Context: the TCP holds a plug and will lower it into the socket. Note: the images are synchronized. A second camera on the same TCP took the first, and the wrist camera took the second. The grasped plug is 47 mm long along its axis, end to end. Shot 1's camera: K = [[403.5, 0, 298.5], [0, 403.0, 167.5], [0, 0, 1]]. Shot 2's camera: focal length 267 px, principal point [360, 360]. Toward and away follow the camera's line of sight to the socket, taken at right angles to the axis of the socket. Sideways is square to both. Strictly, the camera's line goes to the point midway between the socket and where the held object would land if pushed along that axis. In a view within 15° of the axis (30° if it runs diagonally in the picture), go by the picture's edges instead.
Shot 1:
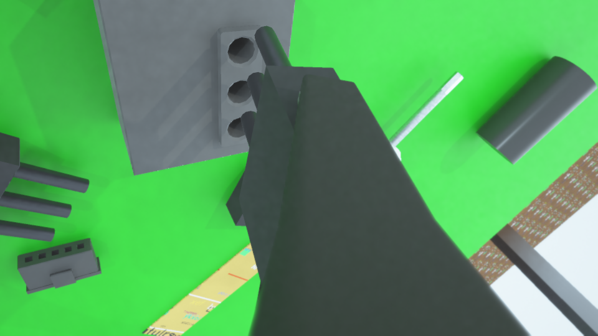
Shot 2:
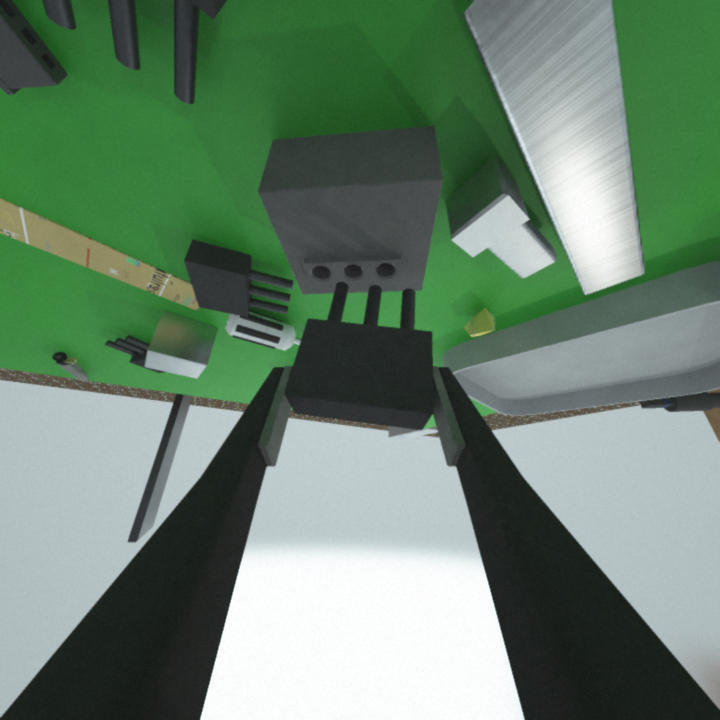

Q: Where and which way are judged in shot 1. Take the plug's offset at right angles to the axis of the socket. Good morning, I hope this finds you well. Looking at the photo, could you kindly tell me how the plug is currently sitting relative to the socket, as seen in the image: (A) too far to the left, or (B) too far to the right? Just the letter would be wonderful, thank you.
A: B
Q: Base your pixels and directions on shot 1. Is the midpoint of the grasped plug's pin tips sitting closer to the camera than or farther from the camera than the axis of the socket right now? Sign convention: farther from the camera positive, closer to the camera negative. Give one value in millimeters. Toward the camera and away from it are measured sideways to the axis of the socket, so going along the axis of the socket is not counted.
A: -6.5
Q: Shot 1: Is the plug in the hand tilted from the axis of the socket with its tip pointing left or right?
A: Right
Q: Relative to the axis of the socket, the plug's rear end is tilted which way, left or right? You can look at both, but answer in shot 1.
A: Left
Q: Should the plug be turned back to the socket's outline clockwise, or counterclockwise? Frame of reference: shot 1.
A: counterclockwise
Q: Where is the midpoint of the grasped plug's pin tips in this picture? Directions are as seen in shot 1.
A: [256, 80]
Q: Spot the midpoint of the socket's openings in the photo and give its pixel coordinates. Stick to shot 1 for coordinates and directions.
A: [241, 93]
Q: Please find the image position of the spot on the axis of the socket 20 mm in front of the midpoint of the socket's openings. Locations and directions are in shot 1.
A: [270, 137]
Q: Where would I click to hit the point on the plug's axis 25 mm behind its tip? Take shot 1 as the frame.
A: [284, 152]
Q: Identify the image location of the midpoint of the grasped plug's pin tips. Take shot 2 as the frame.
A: [375, 290]
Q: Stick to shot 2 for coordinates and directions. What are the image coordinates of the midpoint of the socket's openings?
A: [353, 272]
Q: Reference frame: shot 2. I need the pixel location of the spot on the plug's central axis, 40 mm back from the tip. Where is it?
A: [360, 389]
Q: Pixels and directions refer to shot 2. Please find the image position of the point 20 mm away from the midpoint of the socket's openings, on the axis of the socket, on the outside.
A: [350, 318]
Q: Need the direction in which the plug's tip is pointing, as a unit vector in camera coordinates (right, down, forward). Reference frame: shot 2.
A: [0.13, -0.84, 0.53]
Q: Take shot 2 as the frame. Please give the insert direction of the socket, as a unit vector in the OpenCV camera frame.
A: [0.03, -0.91, 0.42]
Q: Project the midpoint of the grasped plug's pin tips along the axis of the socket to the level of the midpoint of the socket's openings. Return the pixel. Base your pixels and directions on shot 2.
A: [375, 273]
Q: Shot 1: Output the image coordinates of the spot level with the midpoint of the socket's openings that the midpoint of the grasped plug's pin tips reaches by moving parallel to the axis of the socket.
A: [245, 65]
